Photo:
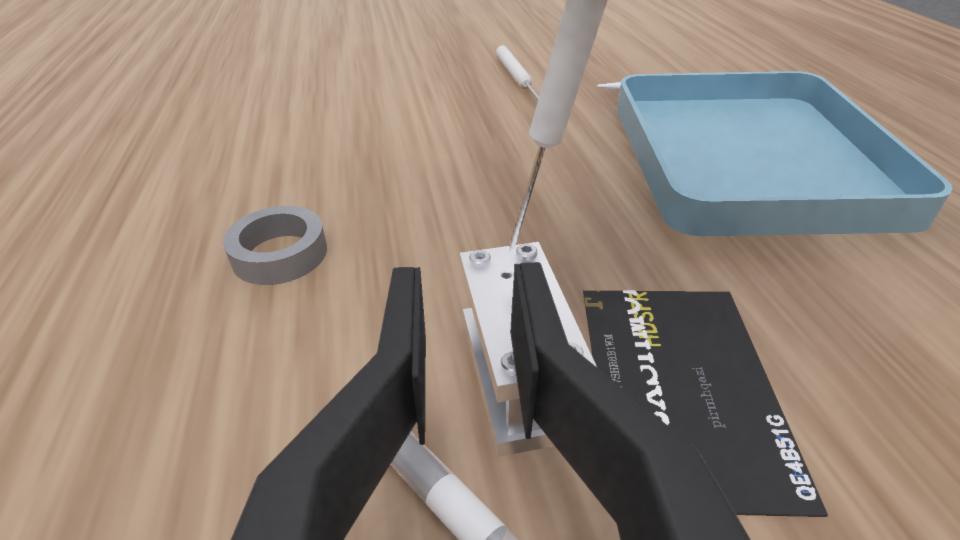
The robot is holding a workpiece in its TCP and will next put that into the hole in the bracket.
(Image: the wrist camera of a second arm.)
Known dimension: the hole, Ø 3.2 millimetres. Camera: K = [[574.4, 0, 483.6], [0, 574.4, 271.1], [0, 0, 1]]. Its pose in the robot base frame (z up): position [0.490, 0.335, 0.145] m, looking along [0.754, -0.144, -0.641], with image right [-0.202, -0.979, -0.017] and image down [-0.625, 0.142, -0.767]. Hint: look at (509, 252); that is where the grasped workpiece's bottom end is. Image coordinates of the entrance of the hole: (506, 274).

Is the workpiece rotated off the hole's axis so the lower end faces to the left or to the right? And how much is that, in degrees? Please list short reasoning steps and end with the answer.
Lower end at (509, 252)
50 mm back along its center line: (559, 89)
If it were straight, that would be at (512, 88)
The difference has a component of 48.0 px to the right
At about 4.16 px/mm, that's 48.0 / 4.16 = 11.5 mm
Its top leans asin(11.5 / 50) = 13° that way, so its lower end points to the left
So: left, 13°
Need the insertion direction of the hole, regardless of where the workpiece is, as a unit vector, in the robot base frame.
[0.00, 0.00, -1.00]
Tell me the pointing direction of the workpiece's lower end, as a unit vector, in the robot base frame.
[0.01, 0.24, -0.97]
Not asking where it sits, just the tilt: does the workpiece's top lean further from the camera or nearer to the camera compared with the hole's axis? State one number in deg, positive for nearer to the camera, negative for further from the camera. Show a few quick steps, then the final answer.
If it were straight, the workpiece would be seen about 52° from end-on
It's seen about 56° from end-on
Its top leans 56 - 52 = 4° further from the camera, so its lower end points nearer to the camera
So: -4
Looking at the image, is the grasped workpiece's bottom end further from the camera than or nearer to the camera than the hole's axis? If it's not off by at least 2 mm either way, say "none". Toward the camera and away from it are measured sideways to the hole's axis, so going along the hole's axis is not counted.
none
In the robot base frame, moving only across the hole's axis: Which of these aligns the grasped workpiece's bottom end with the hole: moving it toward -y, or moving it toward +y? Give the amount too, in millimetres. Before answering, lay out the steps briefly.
Move to the right ≈ -0.9 mm, along [-0.24, -0.97, 0.00]
Move further from the camera ≈ 0.1 mm, along [0.97, -0.24, 0.00]
y: -0.9 × -0.97 + 0.1 × -0.24 = 0.8 mm
So: +y, 0.8 mm
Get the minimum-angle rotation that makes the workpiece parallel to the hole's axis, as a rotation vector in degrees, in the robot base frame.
[-14, 0, 0]
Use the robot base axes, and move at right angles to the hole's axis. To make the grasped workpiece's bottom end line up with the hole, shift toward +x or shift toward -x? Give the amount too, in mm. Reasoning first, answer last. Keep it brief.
Move to the right ≈ -0.9 mm, along [-0.24, -0.97, 0.00]
Move further from the camera ≈ 0.1 mm, along [0.97, -0.24, 0.00]
x: -0.9 × -0.24 + 0.1 × 0.97 = 0.3 mm
So: +x, 0.3 mm
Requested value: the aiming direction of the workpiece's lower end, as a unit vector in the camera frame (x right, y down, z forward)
[-0.22, 0.77, 0.59]
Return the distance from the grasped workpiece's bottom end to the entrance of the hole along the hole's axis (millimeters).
8.6 mm
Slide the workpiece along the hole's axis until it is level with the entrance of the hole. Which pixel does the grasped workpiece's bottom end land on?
(509, 275)
